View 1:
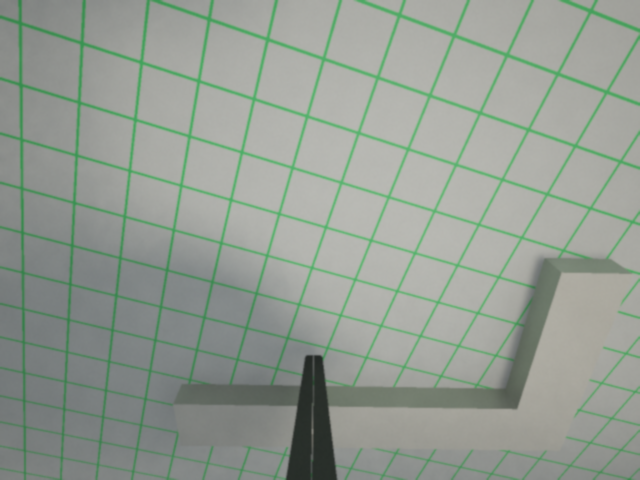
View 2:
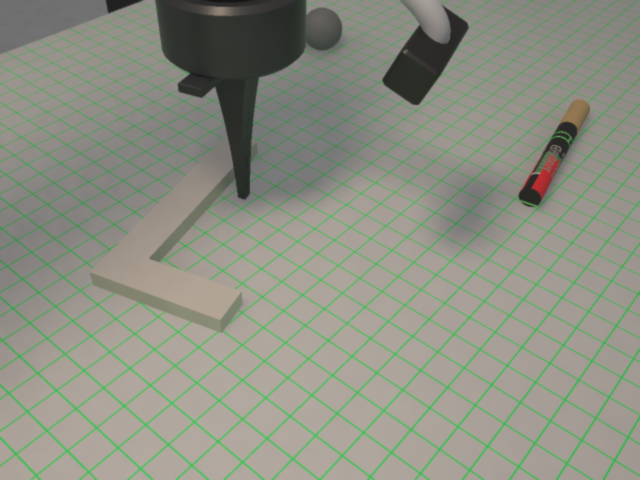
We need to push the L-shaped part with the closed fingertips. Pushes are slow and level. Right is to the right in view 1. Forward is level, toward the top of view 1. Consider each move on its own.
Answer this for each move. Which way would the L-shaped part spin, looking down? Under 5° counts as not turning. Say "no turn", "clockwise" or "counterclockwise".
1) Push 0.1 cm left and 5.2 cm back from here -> counterclockwise
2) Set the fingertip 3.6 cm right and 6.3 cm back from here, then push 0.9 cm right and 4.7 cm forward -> no turn
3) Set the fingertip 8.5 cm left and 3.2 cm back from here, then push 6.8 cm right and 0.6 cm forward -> no turn
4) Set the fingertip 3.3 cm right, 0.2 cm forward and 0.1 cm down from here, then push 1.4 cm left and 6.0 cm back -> counterclockwise
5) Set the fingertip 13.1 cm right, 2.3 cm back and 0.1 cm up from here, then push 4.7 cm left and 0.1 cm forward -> no turn
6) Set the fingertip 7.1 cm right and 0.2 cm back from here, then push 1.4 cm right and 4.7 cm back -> clockwise
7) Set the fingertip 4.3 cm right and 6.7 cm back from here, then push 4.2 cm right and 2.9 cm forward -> counterclockwise
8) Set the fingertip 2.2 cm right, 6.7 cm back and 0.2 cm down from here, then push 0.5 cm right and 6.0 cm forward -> clockwise
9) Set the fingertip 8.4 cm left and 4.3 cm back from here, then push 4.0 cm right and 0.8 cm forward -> no turn
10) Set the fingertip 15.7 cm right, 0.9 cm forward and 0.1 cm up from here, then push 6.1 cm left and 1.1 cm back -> no turn
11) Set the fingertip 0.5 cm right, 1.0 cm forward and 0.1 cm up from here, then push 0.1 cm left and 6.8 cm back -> counterclockwise
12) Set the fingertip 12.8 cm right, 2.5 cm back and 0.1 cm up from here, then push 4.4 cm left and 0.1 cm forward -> no turn
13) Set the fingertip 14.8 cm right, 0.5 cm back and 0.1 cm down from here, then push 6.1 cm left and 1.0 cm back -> no turn
